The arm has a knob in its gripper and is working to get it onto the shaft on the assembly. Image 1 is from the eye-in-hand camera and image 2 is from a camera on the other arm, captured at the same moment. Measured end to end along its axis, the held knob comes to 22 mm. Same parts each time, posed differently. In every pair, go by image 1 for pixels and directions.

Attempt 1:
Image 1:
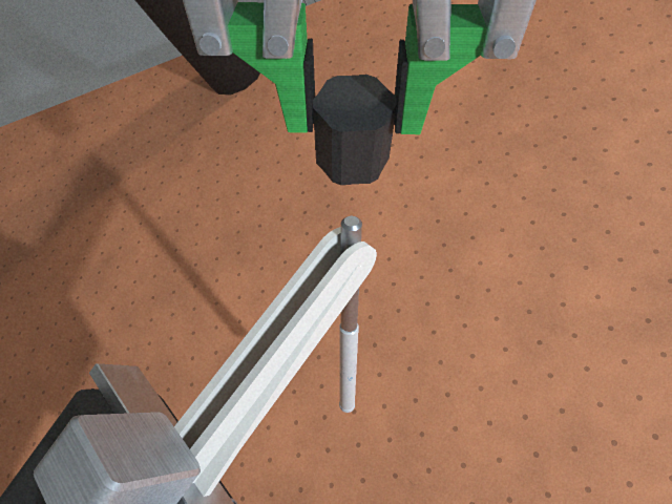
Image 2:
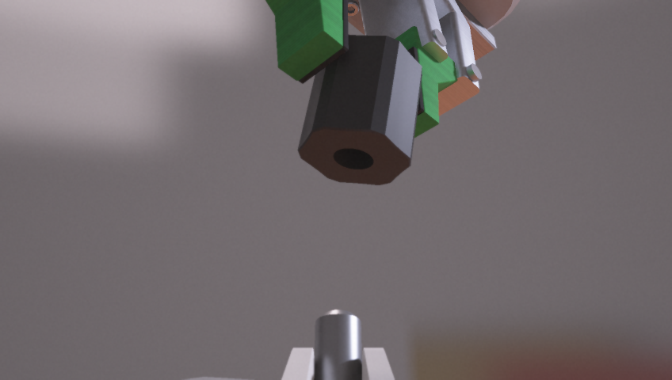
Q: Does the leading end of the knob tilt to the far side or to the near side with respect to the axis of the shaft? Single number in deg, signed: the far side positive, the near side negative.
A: 12

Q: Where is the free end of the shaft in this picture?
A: (351, 221)

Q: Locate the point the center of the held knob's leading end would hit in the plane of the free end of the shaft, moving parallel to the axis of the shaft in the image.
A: (350, 229)

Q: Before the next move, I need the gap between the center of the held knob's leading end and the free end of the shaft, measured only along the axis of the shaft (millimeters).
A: 30 mm

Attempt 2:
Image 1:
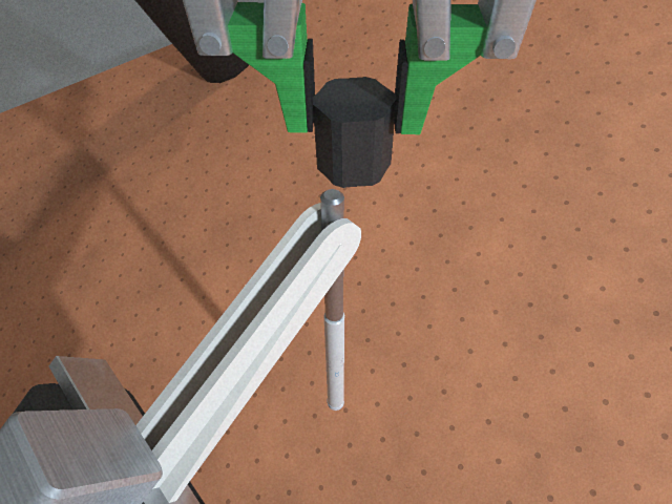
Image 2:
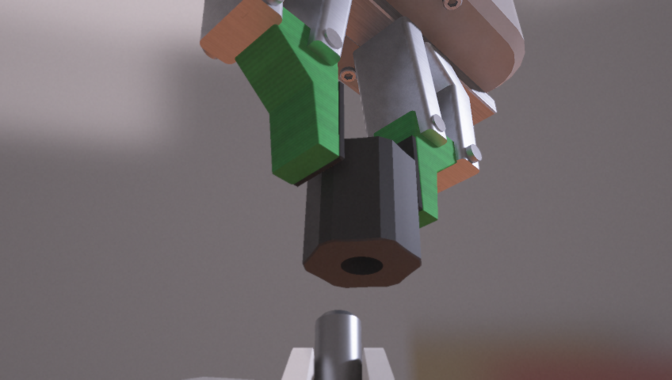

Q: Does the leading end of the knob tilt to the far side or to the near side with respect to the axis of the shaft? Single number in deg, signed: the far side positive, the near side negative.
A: 2

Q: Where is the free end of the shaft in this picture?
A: (332, 194)

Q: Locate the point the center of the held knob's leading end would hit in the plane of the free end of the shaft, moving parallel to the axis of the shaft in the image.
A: (352, 194)

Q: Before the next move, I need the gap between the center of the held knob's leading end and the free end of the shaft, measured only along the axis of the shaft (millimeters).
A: 12 mm
